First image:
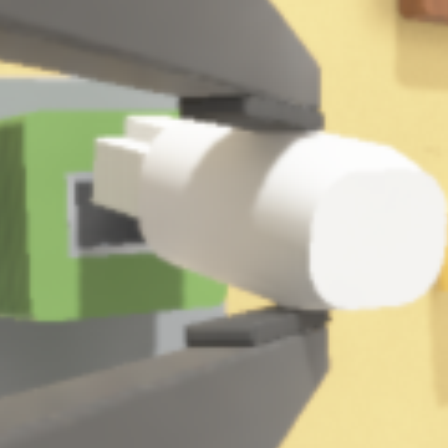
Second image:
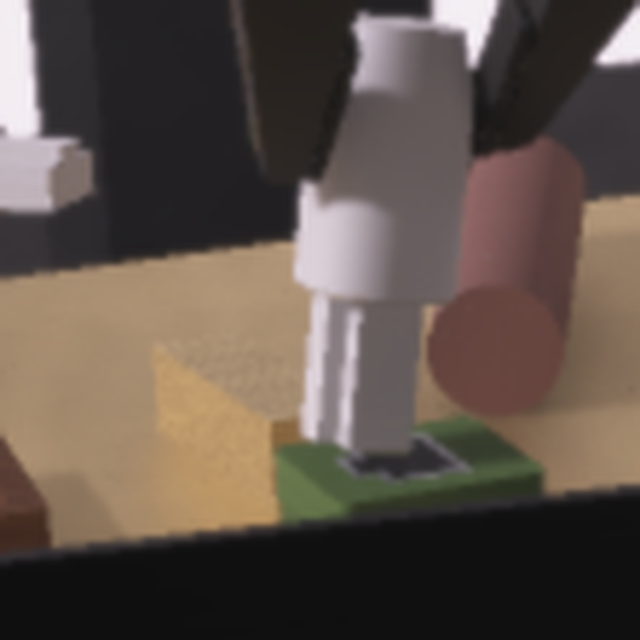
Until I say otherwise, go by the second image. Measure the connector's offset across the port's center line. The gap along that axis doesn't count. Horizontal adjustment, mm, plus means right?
4.5 mm

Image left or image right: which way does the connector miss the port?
Image left

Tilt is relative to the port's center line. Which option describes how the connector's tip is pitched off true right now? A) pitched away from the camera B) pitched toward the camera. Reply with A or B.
B

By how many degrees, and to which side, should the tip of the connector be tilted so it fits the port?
8.8° to the right

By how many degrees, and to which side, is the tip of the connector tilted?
8.8° to the left

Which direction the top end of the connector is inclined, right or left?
It is inclined to the right.

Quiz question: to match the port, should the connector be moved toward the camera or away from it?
Away from it

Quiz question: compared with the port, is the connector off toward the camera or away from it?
Toward it

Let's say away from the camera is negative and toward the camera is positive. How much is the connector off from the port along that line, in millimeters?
+0.7 mm
